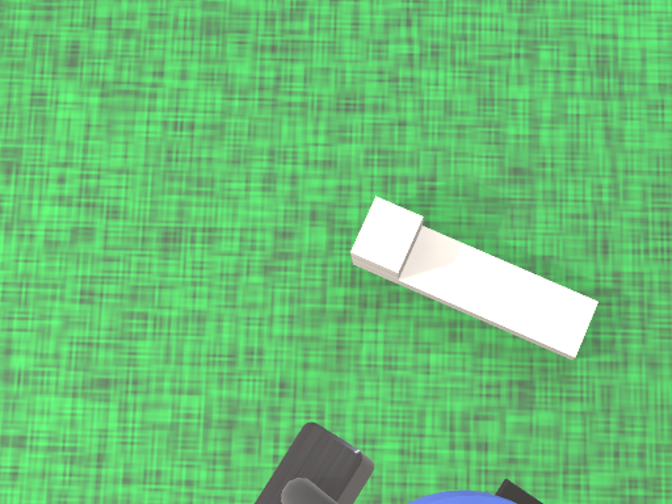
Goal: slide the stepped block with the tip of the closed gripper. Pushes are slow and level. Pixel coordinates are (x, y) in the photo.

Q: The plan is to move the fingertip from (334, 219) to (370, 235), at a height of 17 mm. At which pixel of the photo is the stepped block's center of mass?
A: (451, 271)

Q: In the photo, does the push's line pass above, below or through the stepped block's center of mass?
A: Through it

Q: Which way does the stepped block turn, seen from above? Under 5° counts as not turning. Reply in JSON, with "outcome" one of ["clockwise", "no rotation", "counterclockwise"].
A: {"outcome": "no rotation"}
